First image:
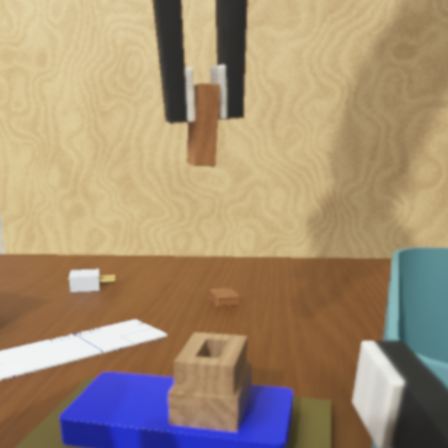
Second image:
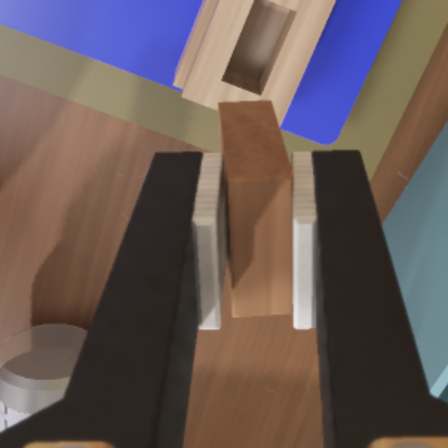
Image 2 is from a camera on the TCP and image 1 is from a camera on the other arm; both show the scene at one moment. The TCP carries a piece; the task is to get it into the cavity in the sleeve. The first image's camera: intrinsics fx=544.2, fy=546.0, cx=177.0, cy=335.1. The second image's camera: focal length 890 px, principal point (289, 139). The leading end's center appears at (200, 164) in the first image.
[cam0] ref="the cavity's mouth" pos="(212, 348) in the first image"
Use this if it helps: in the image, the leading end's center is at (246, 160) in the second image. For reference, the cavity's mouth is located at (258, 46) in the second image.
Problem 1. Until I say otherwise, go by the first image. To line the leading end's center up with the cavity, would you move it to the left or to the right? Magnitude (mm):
4.2 mm right
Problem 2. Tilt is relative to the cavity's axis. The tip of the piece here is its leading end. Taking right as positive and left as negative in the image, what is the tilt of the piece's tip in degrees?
-3.3°
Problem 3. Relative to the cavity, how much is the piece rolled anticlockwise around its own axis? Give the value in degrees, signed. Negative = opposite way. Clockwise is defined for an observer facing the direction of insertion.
23.2
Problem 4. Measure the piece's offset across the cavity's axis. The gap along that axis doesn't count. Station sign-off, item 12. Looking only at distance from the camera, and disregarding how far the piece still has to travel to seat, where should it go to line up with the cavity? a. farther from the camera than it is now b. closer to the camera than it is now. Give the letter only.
b
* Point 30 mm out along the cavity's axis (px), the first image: (212, 274)
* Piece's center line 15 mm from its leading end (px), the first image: (202, 119)
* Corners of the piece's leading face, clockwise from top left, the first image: (186, 162), (205, 163), (215, 166), (194, 166)
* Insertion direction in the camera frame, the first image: [0.02, 0.94, 0.34]
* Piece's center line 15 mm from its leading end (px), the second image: (254, 207)
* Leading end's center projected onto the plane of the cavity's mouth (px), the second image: (240, 38)
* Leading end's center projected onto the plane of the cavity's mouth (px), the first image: (201, 347)
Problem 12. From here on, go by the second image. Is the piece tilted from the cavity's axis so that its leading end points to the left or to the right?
Left
